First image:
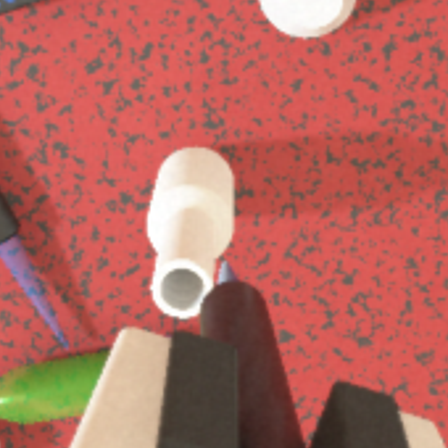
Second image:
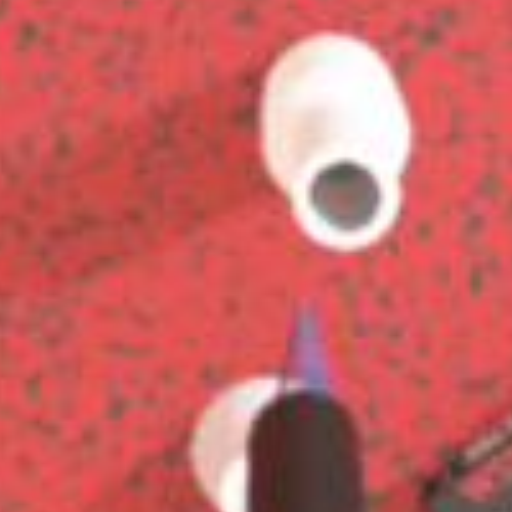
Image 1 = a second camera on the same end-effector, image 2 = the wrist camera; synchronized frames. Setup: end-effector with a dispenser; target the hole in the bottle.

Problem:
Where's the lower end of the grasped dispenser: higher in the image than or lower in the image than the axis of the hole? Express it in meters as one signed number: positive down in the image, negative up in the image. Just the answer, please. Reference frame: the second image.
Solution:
0.010
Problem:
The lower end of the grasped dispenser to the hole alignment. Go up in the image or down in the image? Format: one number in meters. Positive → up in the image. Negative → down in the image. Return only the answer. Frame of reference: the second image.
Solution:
0.010
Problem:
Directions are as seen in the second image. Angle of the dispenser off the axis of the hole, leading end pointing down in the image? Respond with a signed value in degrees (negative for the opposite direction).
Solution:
-7.1
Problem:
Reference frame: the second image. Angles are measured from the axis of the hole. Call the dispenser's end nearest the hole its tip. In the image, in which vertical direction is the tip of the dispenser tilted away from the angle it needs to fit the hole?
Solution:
Up
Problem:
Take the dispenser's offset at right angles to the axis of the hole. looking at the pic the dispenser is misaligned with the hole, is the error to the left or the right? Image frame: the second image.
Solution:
to the left
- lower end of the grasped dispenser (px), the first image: (225, 264)
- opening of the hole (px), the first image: (182, 289)
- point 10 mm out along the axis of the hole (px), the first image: (179, 310)
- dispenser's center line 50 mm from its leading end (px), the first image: (239, 351)
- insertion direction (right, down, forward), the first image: [0.04, -0.23, 0.97]
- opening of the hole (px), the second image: (345, 197)
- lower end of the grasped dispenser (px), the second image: (300, 307)
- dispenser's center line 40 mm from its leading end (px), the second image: (304, 484)
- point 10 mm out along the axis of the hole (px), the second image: (348, 216)
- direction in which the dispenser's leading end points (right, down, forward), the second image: [0.04, -0.34, 0.94]
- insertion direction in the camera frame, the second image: [0.04, -0.23, 0.97]
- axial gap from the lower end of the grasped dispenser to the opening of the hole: 0.008 m
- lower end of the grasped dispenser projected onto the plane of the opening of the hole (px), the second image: (300, 287)
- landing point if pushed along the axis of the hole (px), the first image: (226, 248)
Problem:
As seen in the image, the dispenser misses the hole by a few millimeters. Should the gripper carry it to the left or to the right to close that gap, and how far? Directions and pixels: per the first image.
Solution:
To the left, 7 mm
